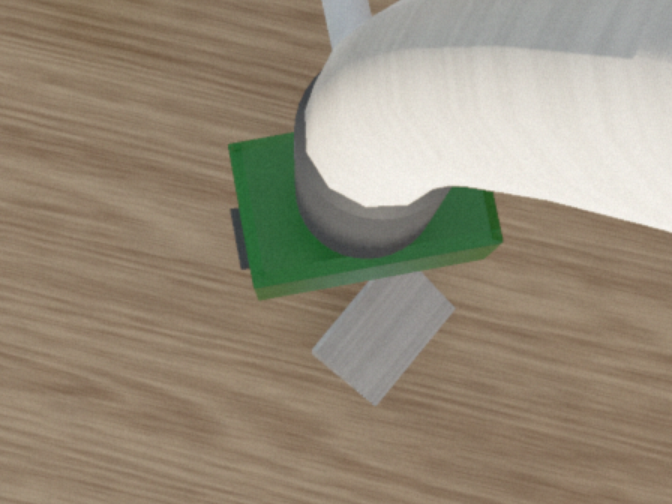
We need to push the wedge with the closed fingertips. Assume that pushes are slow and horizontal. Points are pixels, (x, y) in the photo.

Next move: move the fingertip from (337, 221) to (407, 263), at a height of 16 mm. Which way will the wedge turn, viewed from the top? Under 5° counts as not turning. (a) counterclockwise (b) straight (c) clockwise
c
